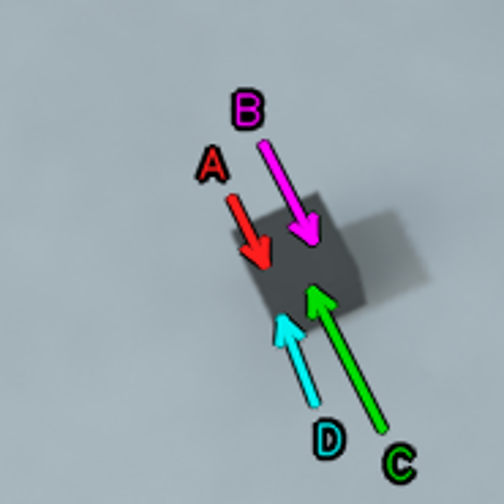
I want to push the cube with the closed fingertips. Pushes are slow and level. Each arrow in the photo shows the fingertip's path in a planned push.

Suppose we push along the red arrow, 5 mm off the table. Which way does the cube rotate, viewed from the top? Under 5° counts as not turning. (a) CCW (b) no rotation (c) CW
a
